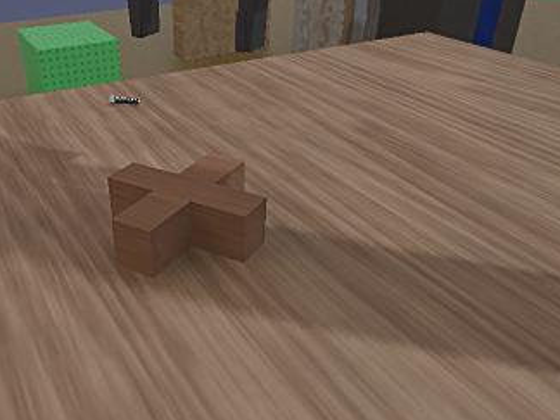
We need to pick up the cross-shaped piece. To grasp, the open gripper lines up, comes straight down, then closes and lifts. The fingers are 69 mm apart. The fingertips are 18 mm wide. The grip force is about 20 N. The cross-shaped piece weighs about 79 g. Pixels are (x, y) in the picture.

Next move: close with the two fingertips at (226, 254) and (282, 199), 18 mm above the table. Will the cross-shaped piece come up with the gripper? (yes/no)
yes
